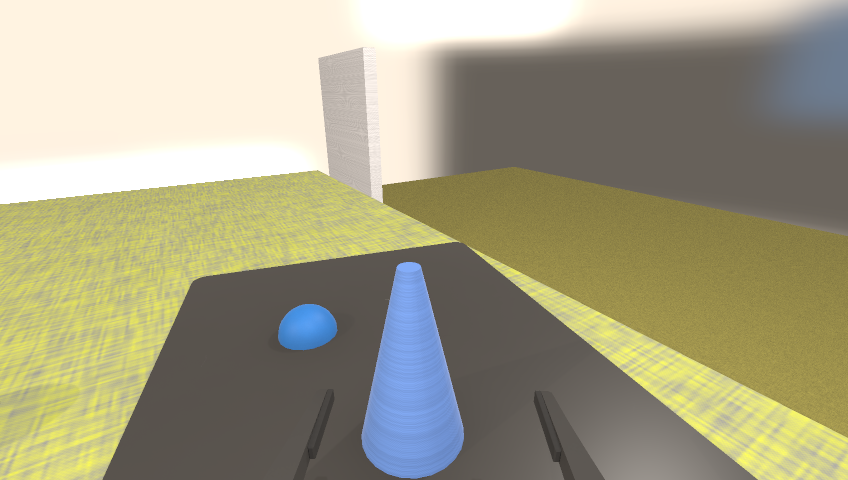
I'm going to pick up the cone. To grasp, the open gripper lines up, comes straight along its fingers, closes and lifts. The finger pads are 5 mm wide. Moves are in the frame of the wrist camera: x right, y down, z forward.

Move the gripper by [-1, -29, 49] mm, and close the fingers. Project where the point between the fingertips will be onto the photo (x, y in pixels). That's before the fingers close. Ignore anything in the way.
[429, 300]

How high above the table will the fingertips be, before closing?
106 mm

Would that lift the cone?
No.

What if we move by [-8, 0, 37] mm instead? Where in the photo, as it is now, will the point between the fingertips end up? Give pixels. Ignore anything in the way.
[415, 364]

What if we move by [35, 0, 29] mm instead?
[507, 370]
